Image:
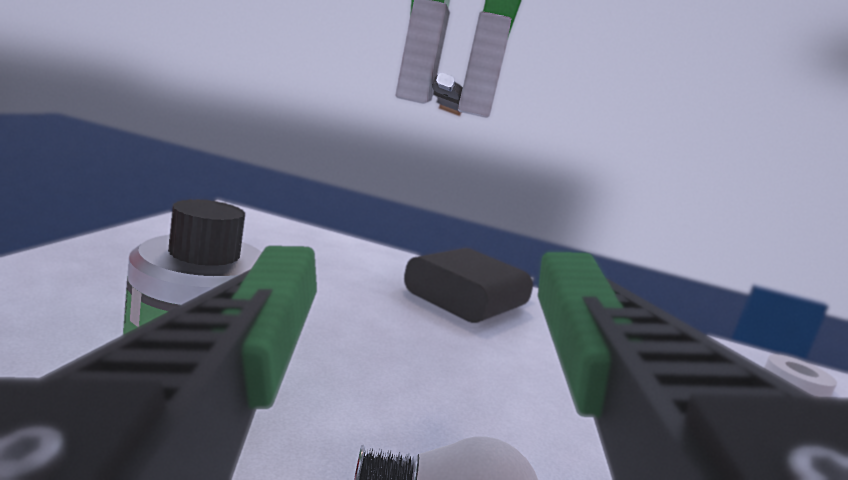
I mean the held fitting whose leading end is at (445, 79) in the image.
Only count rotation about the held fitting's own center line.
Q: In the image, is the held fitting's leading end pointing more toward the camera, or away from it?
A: toward

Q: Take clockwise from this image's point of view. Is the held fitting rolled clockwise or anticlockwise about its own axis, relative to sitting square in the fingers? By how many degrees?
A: 8° clockwise
